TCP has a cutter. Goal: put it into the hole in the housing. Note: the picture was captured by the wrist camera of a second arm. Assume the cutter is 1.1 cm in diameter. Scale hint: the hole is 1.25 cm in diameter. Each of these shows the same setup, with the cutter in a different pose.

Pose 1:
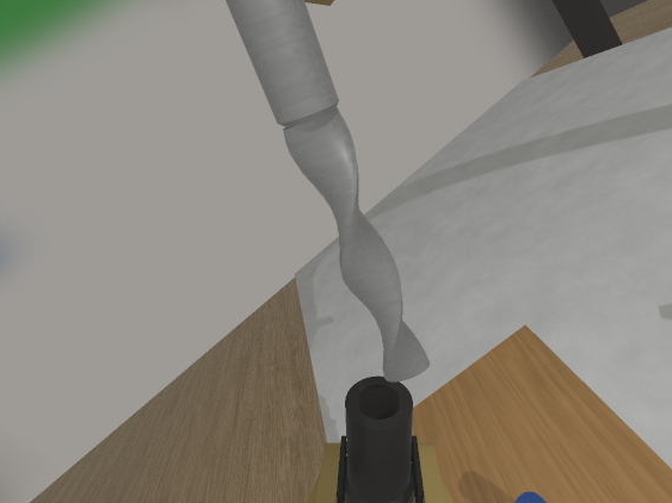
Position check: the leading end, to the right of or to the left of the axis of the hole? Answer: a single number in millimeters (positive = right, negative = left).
7.1
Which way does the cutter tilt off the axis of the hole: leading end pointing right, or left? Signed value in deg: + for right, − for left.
17
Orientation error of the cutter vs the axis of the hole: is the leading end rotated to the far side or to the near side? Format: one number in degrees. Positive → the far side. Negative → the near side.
6
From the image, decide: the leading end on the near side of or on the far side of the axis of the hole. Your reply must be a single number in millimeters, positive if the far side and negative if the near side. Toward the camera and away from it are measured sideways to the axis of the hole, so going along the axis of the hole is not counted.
-13.3

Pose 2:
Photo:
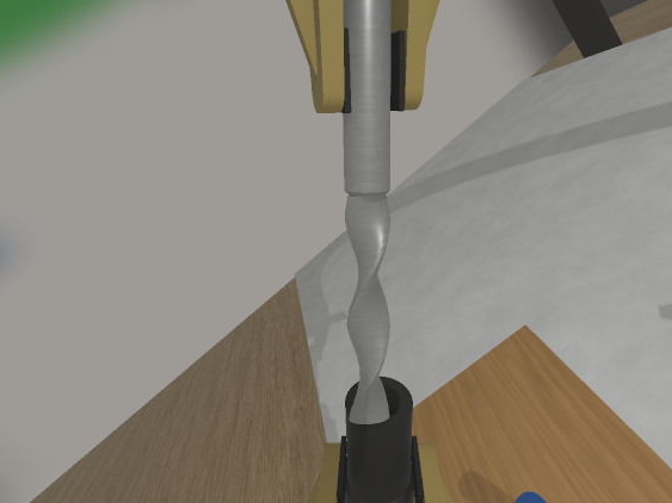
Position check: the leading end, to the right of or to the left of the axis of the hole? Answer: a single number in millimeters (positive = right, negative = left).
-2.7
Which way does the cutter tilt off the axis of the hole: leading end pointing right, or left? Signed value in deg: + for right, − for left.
0
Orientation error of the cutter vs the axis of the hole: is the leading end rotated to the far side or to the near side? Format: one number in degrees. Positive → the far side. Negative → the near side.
-10
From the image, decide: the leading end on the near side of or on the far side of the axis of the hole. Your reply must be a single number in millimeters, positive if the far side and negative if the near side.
-6.5
